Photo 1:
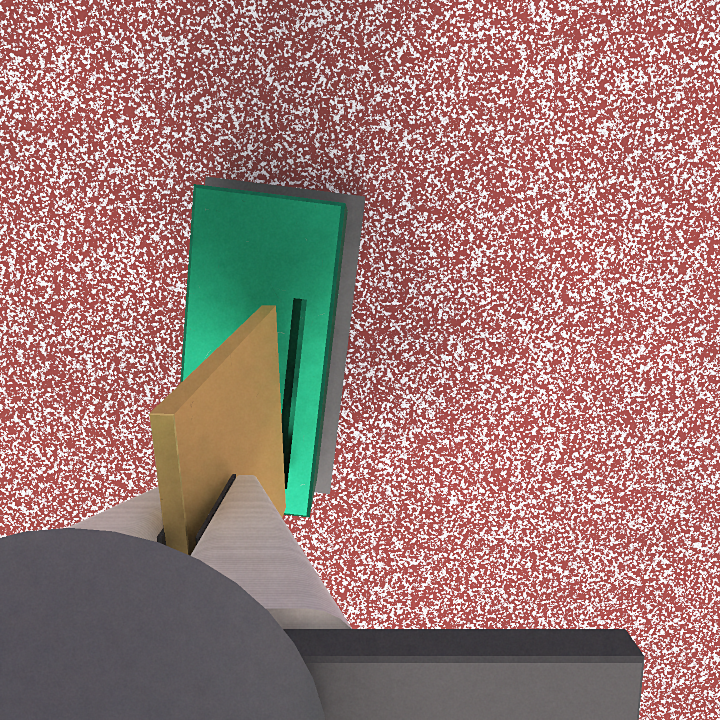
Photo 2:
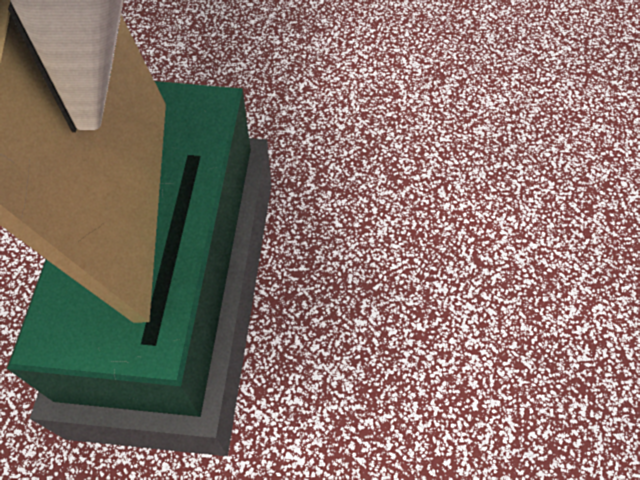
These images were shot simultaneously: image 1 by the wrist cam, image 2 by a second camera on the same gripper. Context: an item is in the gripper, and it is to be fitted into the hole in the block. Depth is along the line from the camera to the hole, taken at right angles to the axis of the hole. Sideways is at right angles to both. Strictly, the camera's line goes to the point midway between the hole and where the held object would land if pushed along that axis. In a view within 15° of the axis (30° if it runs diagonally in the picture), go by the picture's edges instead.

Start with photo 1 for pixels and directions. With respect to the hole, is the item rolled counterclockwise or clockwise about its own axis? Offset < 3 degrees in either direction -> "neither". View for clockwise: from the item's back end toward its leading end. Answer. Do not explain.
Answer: counterclockwise
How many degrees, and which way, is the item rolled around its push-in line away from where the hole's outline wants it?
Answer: 7° counterclockwise.
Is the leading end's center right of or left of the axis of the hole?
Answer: left
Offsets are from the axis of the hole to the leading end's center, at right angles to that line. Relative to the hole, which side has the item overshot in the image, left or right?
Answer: Left
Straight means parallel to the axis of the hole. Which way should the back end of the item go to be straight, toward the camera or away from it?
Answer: Toward the camera, by 8°.
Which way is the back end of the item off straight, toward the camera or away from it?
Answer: Away from the camera, by 8°.
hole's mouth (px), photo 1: (290, 396)
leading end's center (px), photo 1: (274, 411)
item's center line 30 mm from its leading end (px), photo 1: (251, 456)
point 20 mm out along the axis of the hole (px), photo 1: (282, 411)
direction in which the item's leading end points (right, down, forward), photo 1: [0.07, -0.31, 0.95]
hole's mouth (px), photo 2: (173, 242)
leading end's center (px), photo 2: (150, 206)
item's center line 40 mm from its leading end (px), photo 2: (97, 132)
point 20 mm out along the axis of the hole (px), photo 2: (159, 208)
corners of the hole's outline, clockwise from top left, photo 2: (187, 154), (200, 155), (156, 346), (140, 344)
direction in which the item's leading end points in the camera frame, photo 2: [0.05, 0.37, 0.93]
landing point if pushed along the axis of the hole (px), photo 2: (165, 241)
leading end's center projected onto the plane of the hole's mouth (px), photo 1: (283, 395)
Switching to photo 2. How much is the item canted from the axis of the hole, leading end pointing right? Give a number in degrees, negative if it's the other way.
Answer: 7
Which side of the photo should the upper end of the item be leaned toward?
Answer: The right.
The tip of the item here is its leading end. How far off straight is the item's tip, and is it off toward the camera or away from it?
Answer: 5°, away from the camera
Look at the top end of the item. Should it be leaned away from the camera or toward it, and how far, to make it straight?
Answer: Away from the camera, 5 degrees
